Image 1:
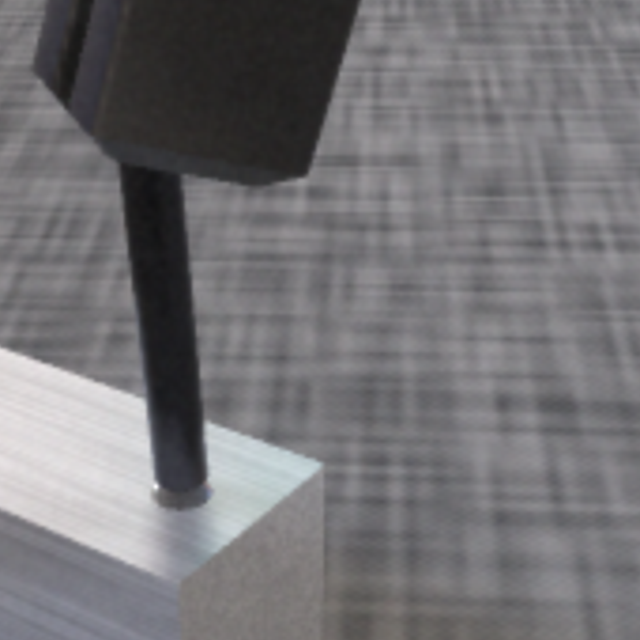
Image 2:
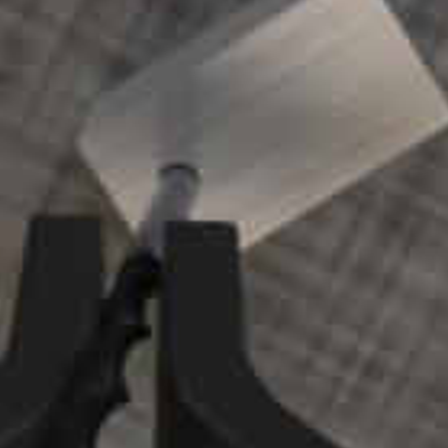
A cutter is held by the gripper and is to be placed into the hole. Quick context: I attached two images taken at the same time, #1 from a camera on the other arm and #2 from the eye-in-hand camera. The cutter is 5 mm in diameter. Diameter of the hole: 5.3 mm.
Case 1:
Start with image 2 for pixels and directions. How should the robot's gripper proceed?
Tilt the cutter's tail end 4° right and 4° away from the camera, pivoting on its leading end. Then guide it straight in.
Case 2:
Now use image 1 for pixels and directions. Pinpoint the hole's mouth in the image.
(181, 492)
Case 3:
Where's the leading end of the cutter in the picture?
(181, 478)
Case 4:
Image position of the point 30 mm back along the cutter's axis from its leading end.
(151, 181)
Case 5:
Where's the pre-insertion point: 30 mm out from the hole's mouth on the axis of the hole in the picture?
(168, 183)
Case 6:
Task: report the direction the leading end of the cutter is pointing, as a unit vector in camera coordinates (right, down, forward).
[0.08, 0.79, 0.61]
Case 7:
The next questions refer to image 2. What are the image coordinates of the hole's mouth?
(178, 183)
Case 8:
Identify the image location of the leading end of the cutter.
(179, 188)
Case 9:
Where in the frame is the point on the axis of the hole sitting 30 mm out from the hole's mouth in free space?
(169, 280)
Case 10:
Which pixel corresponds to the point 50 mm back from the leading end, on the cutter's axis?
(117, 341)
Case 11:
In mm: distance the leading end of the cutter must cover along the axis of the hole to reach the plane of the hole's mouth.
1 mm
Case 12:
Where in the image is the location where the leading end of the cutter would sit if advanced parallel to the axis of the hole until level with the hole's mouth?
(179, 184)
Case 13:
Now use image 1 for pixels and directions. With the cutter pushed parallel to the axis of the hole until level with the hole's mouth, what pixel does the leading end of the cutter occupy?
(182, 492)
